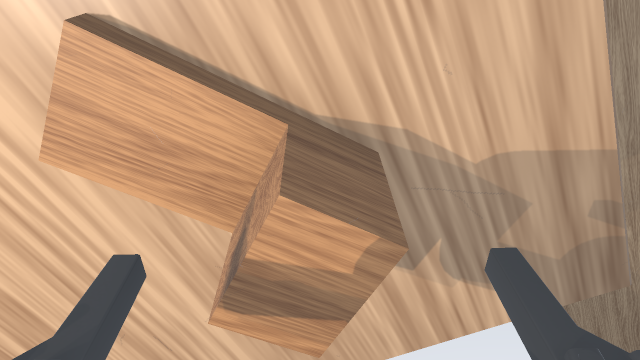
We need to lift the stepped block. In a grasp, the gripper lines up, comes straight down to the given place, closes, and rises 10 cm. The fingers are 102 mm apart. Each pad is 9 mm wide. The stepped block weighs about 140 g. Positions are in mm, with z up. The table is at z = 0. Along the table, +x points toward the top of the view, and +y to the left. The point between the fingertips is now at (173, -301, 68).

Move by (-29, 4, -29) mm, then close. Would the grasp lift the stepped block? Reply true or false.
true

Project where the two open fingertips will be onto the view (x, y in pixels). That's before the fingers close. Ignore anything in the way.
(175, 269) and (433, 264)

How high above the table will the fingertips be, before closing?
39 mm

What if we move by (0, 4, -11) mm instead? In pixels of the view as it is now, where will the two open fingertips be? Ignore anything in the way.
(143, 242) and (462, 236)
